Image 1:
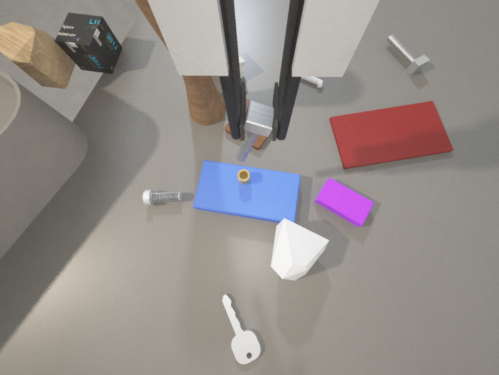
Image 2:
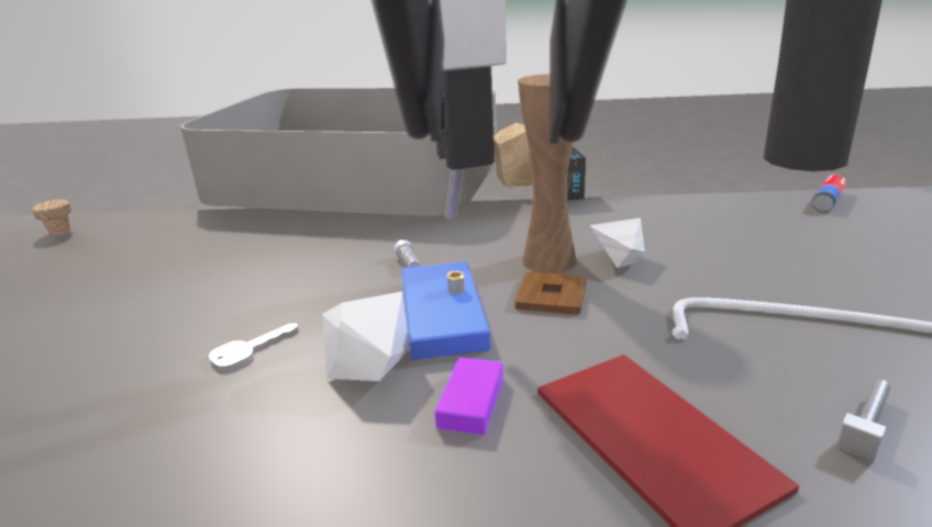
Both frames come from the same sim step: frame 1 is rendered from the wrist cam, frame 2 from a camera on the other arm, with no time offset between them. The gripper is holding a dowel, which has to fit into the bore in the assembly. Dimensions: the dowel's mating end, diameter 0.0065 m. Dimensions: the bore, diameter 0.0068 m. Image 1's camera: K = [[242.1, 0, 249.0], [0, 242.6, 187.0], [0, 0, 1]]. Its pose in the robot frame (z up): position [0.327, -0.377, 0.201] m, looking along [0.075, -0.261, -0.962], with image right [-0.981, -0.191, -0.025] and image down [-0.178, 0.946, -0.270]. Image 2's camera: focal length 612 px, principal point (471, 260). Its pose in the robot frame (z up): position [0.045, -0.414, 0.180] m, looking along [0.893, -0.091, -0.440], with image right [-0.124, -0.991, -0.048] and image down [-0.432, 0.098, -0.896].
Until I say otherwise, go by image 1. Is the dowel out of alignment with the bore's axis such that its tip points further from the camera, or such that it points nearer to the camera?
nearer
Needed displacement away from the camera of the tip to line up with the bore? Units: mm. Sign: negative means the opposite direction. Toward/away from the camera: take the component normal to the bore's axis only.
+0.1
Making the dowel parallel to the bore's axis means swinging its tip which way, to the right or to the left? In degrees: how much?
right, 17°
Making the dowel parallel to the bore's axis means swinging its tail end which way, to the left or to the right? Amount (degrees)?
left, 17°
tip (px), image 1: (241, 157)
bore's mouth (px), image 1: (243, 174)
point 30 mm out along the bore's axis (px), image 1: (241, 160)
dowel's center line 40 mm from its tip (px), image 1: (259, 118)
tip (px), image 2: (450, 215)
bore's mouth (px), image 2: (455, 274)
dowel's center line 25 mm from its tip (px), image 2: (456, 175)
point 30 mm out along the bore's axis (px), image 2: (451, 225)
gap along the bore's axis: 35.5 mm
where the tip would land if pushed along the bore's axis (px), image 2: (454, 274)
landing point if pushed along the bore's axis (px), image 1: (243, 175)
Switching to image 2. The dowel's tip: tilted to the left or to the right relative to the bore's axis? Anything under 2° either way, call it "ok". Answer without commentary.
left
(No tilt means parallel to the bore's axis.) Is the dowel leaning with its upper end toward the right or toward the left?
Its upper end is leaning toward the right.
